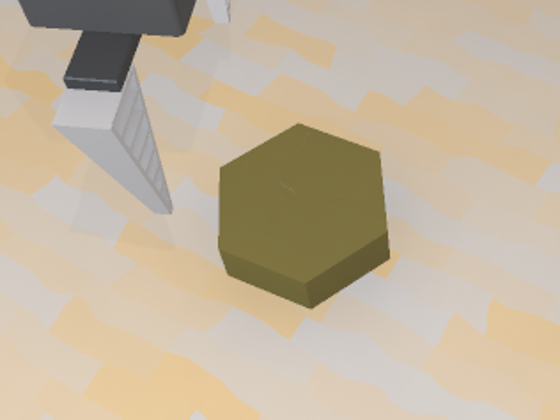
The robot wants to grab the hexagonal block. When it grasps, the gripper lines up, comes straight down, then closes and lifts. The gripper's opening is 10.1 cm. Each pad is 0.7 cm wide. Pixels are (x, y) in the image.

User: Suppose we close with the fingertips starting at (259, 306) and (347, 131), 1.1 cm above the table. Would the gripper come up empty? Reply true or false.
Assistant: false
